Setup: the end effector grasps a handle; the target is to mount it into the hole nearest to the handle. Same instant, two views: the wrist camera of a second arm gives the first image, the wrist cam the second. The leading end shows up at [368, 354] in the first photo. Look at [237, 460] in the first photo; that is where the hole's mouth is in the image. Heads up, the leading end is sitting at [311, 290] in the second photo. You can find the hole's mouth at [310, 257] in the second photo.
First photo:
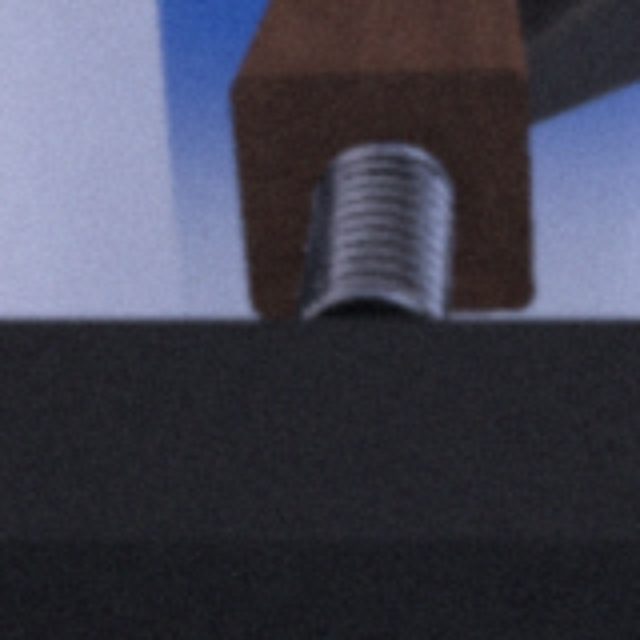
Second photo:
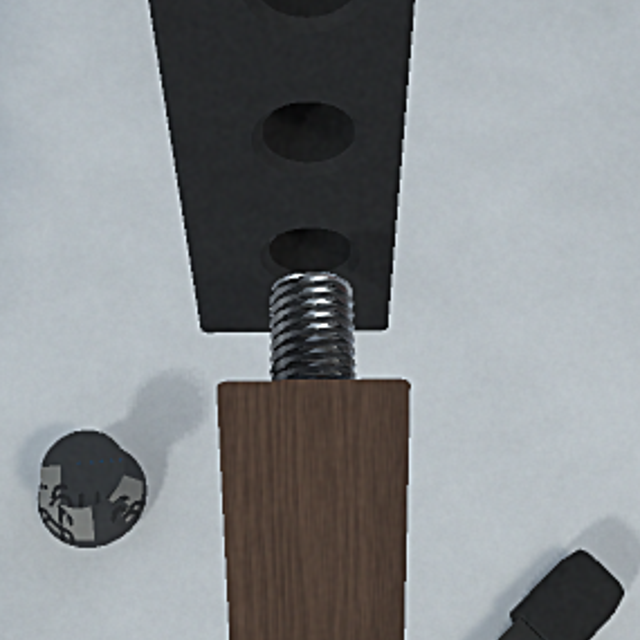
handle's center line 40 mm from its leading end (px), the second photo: [316, 632]
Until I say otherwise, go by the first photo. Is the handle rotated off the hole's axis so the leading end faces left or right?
right
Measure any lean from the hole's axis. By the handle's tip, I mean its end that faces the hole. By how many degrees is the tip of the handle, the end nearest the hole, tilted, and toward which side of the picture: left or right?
2° to the right
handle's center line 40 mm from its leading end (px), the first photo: [404, 29]
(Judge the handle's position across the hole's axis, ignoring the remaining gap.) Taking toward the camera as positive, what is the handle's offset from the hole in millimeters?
1.6 mm
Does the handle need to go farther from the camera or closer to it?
Farther from the camera, by 1.6 mm.
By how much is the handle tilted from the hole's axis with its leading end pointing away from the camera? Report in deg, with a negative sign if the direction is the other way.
0
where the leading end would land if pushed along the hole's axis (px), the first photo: [351, 457]
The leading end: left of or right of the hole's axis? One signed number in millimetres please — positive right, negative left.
6.5
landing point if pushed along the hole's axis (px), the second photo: [311, 226]
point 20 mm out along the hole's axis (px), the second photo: [310, 396]
